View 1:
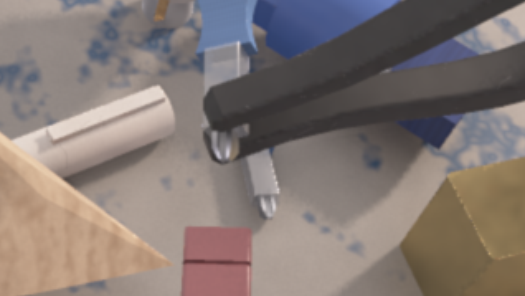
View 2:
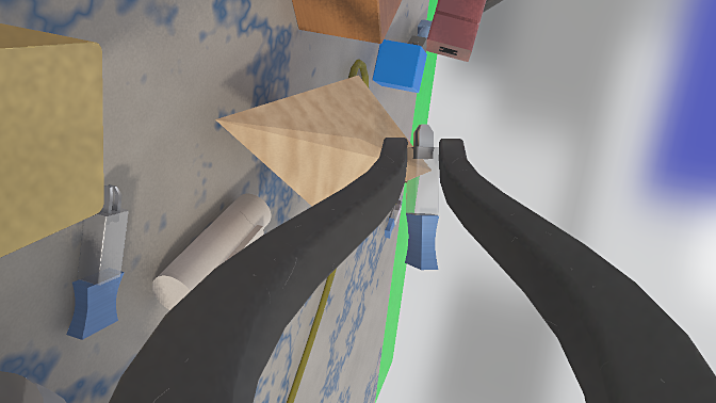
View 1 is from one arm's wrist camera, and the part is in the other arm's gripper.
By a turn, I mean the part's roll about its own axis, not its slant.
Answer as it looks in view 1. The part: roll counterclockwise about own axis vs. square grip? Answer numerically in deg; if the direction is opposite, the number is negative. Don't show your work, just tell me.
22

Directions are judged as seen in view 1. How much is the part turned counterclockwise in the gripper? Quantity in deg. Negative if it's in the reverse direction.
22

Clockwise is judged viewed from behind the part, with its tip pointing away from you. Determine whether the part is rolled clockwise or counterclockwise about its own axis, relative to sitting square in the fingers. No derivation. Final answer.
clockwise
